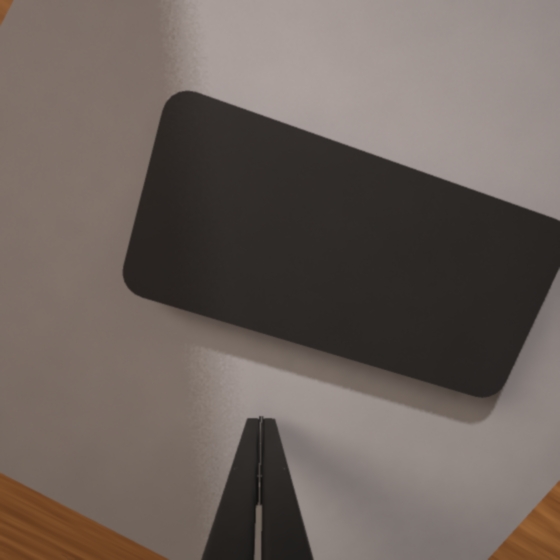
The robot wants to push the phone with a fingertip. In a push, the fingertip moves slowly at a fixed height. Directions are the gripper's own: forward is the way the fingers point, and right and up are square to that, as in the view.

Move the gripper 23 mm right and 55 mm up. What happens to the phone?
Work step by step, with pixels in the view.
The push goes from (260, 427) to (326, 293).
In the view, it goes mostly up.
The center of mass is at (346, 256).
The push's line passes through the center of mass.
Pushing up, through the center of mass, slides it with almost no turn.
Answer: It slides along with almost no turn.
